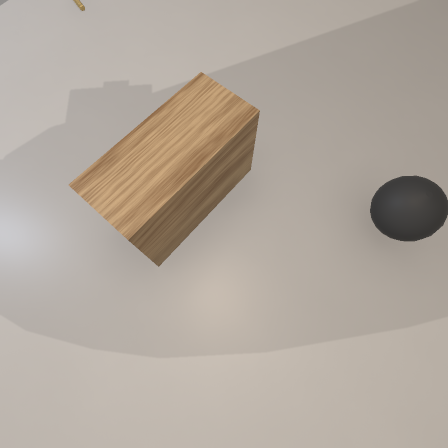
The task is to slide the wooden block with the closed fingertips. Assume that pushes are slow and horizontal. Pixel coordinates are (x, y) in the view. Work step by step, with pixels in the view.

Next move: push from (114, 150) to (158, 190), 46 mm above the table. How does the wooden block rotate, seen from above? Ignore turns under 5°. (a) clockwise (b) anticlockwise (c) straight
Center of mass: (178, 175)
Looking along the push, its line passes 19 mm right of the center of mass.
Pushing on the right turns it counterclockwise.
Answer: b
